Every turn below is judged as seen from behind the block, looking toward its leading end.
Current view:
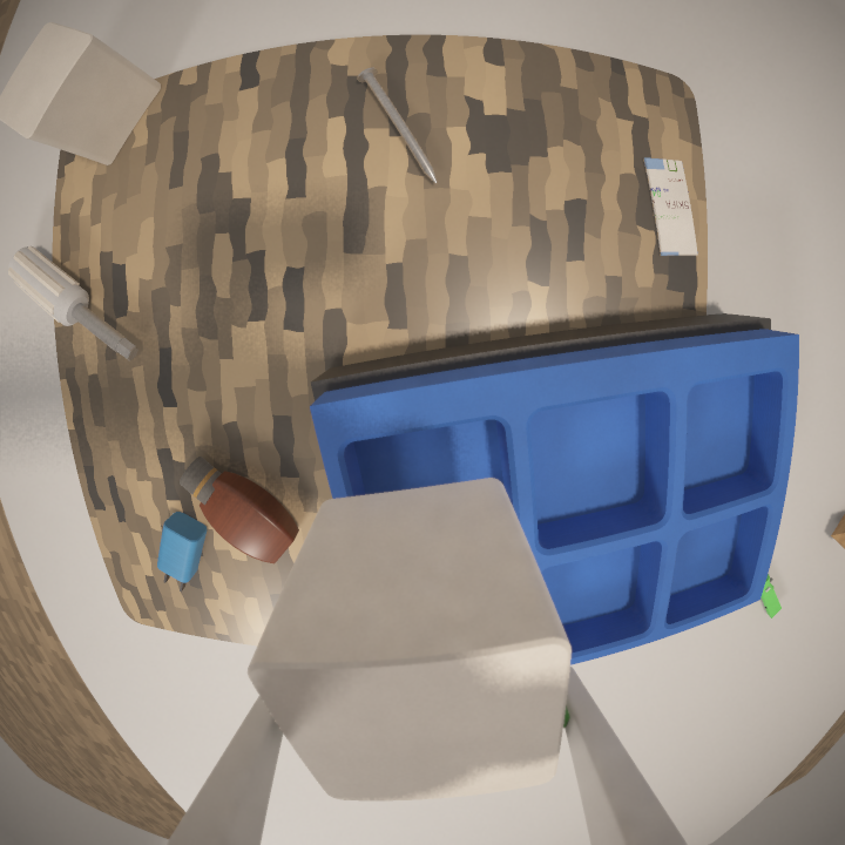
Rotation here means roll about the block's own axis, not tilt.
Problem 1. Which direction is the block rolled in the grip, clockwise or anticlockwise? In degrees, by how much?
8° anticlockwise
